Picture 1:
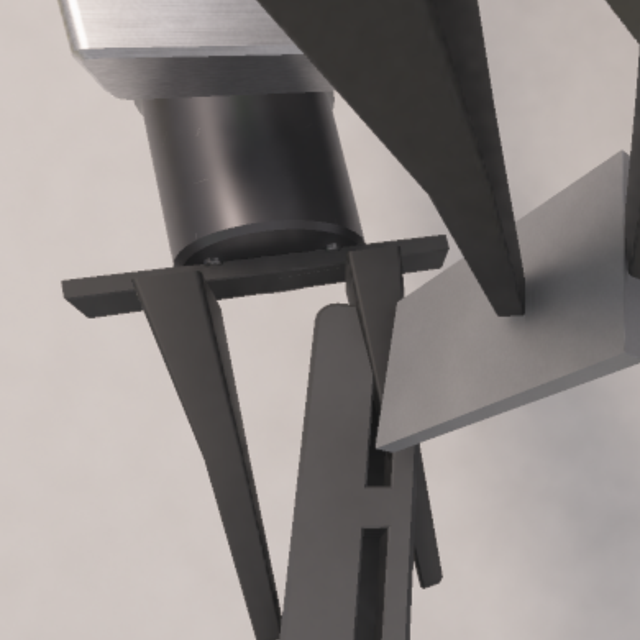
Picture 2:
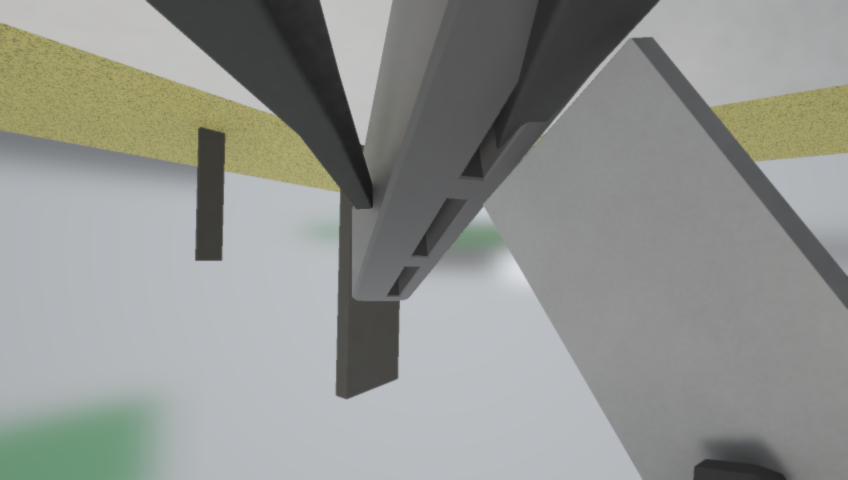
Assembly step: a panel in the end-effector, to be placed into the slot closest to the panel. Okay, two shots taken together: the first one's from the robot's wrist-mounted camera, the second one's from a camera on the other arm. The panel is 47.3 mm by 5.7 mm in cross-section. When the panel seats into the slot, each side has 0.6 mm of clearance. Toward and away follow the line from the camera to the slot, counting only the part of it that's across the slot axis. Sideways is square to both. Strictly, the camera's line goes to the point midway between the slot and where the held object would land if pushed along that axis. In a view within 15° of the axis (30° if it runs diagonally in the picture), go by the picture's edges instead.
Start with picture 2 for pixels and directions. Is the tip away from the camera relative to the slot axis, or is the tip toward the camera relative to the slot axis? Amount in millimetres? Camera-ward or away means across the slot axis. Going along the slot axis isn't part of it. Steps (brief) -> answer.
Picture 2: tip at (546, 140), slot at (511, 120)
Picture 1: tip at (395, 374), slot at (384, 408)
Let g be the gap along the axis, d the offset away from picture 2's camera, and s the offset to the right in picture 2
s ≈ 6.1 mm
In picture 2 it looks 5.5 mm out along the axis: 0.78 g + 0.63 d - 0.03 s = 5.5
In picture 1 it looks 10.6 mm out along the axis: 0.27 g - 0.65 d + 0.71 s = 10.6
Solving: g = 11.3 mm, d = -5.0 mm
So: toward, 5.0 mm
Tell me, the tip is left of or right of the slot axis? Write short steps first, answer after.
Tip at (546, 140), slot at (511, 120)
Gap along the axis ≈ 11.2 mm
Pushed straight in, it lands at (536, 97)
Its miss has a component of 29.2 px right
Scale that way ≈ 4.76 px/mm
Offset = 29.2 / 4.76 = 6.1 mm
So: right
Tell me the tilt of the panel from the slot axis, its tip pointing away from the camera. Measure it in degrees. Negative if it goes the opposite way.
-14
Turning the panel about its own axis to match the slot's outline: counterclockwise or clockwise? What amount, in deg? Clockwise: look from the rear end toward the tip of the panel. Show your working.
Across its tip, its midline runs from (490, 201) to (641, 36)
Matched to the slot, that would run from (496, 199) to (633, 37)
So it's rolled about 5° clockwise
So: counterclockwise, 5 degrees
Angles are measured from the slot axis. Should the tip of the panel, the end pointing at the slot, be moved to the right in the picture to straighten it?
Yes
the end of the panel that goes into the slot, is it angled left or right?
left
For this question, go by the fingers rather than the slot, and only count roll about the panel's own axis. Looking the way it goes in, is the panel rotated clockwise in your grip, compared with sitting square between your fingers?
Yes
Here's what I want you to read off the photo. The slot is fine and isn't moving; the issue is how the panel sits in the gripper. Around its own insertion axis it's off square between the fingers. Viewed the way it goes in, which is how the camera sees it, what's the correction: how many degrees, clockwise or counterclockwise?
5 degrees counterclockwise
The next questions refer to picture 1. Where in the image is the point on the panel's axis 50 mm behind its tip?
(493, 322)
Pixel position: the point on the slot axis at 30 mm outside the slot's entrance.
(392, 379)
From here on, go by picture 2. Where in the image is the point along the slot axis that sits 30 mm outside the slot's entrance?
(535, 240)
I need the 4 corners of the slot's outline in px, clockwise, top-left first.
(559, 20), (593, 29), (483, 179), (461, 177)
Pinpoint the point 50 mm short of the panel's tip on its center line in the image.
(700, 372)
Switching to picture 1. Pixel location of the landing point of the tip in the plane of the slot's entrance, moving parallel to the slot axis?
(392, 385)
